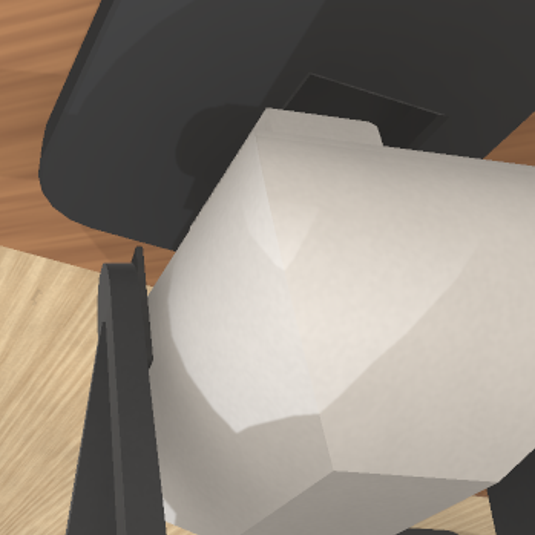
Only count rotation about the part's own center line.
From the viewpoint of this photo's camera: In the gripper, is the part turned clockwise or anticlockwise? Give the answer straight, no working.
clockwise
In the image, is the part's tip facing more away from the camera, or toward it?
away
